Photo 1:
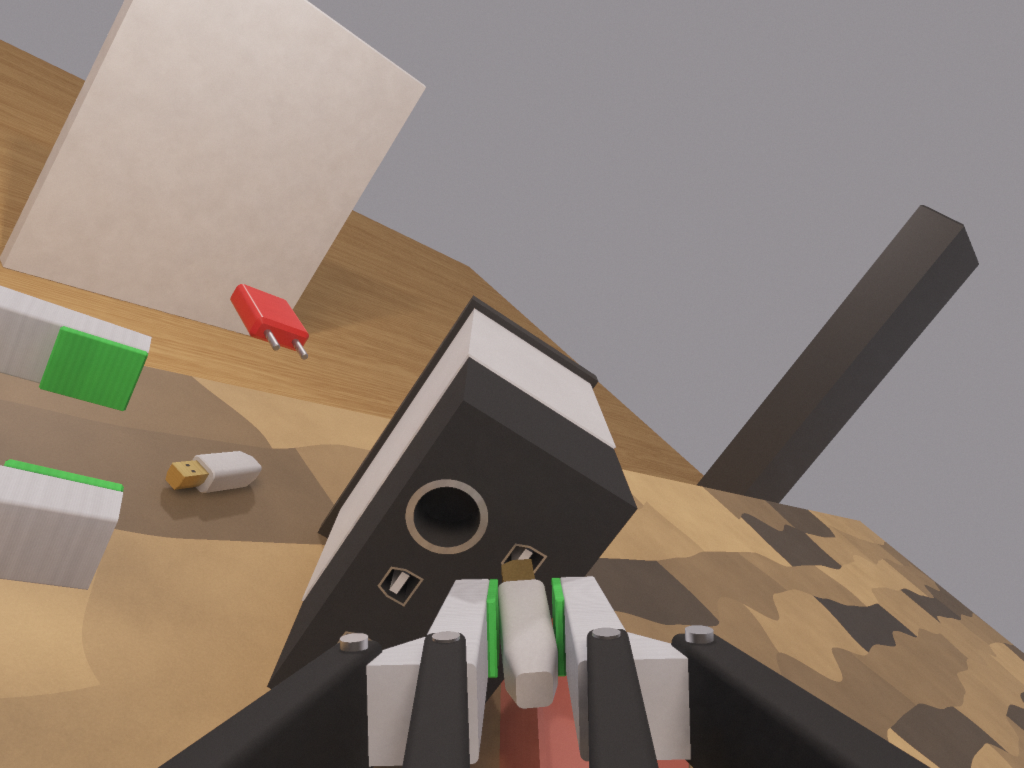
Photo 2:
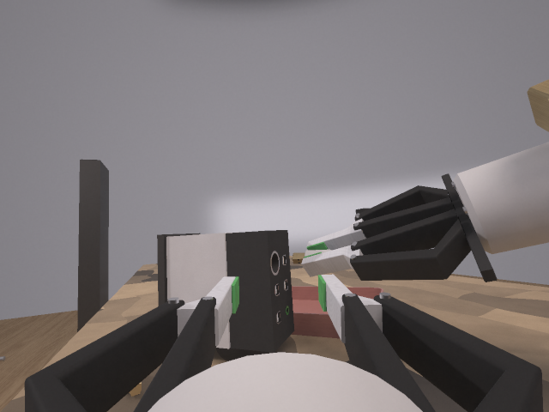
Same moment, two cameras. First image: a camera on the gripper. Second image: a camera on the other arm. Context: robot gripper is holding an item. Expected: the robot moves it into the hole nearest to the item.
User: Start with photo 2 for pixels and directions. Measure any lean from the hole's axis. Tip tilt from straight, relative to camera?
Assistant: 4° toward the camera.

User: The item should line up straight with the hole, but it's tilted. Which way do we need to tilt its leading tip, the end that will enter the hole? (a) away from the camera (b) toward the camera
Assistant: a

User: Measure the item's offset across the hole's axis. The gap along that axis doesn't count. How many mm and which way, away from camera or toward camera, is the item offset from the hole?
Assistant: 3 mm toward the camera.

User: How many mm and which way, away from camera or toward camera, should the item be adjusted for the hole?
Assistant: 3 mm away from the camera.

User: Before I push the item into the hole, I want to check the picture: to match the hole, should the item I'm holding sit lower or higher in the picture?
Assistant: lower
